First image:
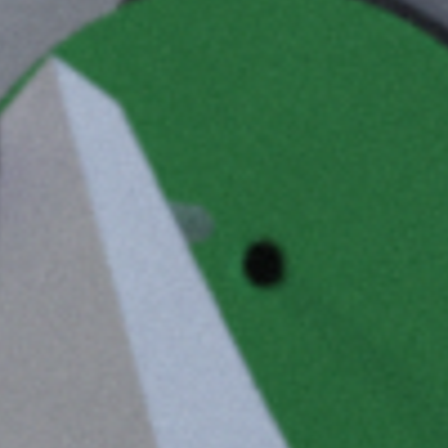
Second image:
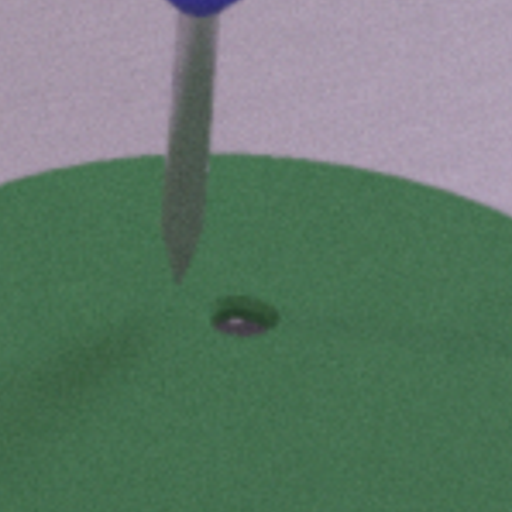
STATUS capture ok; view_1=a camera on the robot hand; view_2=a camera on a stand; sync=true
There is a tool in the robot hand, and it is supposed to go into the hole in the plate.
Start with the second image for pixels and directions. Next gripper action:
Shift the tool 5.5 mm to the right and 0.8 mm nearer to the camera. Then push it straight in.
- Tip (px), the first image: [213, 225]
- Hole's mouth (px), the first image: [259, 265]
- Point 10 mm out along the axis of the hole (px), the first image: [224, 264]
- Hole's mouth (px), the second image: [240, 315]
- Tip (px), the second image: [177, 283]
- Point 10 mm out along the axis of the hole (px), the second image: [249, 213]
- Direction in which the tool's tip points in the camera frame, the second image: [-0.02, 0.82, 0.57]
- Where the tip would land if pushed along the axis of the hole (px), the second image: [176, 305]
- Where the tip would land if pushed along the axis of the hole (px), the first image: [221, 226]
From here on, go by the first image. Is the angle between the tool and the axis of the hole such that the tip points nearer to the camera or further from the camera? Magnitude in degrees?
0°
